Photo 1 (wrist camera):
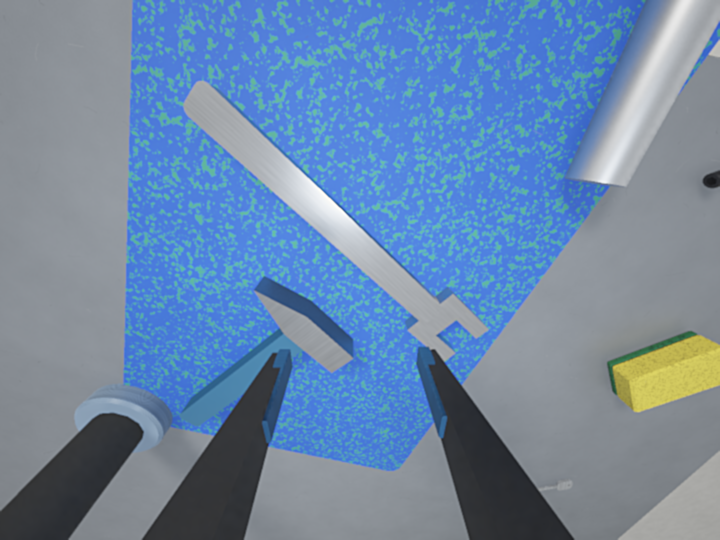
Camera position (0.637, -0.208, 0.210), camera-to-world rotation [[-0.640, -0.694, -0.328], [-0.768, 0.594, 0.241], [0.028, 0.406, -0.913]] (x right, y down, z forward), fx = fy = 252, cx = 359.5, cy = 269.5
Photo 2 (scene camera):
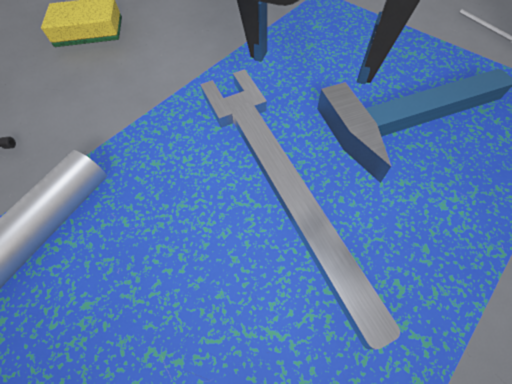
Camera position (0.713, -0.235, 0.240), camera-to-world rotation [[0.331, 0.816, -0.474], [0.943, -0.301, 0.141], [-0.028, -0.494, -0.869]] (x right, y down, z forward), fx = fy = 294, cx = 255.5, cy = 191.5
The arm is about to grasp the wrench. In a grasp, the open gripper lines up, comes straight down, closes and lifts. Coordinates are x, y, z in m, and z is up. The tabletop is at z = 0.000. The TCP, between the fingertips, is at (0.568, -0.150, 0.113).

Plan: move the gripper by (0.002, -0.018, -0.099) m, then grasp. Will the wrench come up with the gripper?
No.

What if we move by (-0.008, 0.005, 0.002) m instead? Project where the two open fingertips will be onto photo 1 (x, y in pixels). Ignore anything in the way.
(295, 374) and (418, 372)

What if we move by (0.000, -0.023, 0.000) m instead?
(326, 332) and (456, 330)

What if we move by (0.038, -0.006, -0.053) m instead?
(273, 257) and (371, 256)

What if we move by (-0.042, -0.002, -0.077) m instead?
(351, 318) and (425, 317)
